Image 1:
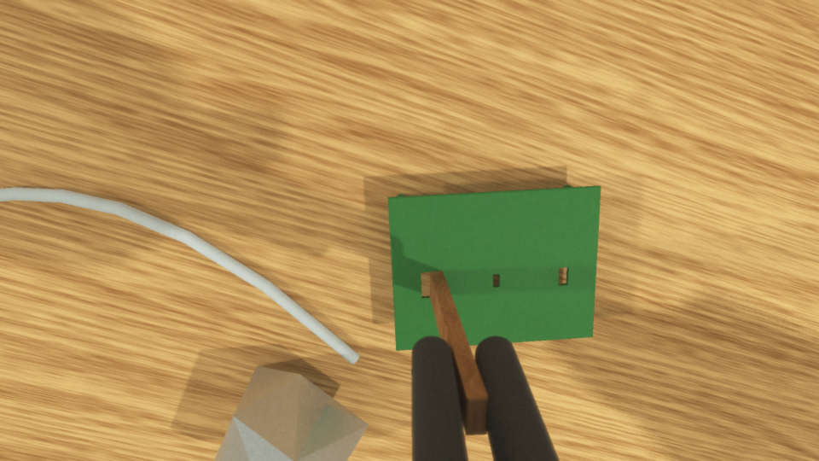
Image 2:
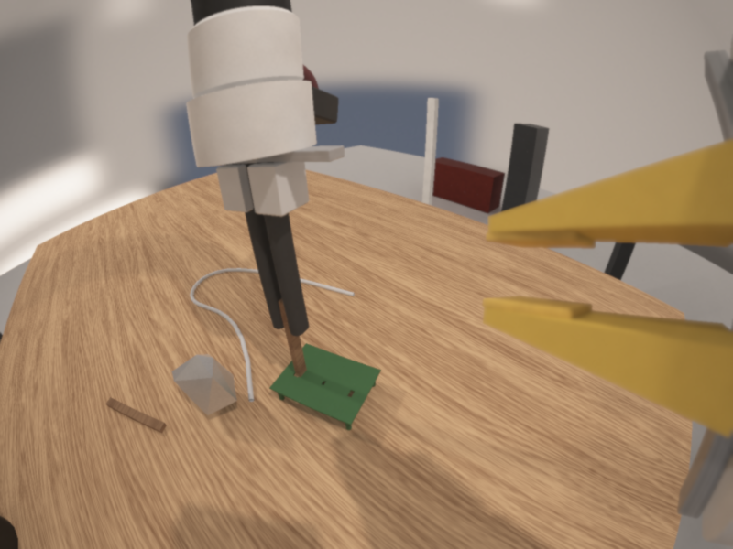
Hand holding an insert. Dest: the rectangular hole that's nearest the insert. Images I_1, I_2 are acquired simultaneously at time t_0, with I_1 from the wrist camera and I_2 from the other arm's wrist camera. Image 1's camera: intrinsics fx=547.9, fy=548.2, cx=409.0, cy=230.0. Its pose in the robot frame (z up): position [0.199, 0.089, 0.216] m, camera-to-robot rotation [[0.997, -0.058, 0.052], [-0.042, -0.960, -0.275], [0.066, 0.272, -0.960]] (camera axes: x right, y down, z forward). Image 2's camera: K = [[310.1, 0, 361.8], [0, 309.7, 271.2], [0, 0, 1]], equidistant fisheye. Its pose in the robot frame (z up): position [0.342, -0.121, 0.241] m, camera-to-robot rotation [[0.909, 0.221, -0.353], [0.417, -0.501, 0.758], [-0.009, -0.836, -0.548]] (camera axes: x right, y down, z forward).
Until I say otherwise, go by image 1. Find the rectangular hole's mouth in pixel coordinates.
(428, 285)

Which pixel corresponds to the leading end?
(436, 283)

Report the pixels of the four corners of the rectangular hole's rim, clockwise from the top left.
(420, 272), (435, 271), (435, 297), (421, 298)

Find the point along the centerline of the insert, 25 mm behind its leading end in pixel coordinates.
(444, 310)

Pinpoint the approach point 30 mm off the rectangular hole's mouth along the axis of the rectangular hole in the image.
(437, 318)

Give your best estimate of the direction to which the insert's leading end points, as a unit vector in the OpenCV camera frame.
[-0.07, -0.27, 0.96]

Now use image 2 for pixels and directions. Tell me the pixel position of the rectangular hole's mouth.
(298, 372)

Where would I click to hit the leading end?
(301, 372)

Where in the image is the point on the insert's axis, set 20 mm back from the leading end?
(298, 358)

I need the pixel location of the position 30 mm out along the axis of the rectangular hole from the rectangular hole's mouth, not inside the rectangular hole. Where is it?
(293, 350)

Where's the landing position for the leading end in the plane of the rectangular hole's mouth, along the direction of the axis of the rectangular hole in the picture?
(301, 372)

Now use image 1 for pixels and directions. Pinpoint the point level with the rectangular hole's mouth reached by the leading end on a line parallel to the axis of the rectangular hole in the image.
(435, 283)

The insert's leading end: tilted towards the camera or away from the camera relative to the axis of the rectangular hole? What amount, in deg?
0 degrees

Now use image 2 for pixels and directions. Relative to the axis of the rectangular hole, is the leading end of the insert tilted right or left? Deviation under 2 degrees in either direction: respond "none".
none

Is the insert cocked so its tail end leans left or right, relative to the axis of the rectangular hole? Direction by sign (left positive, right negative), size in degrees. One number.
0
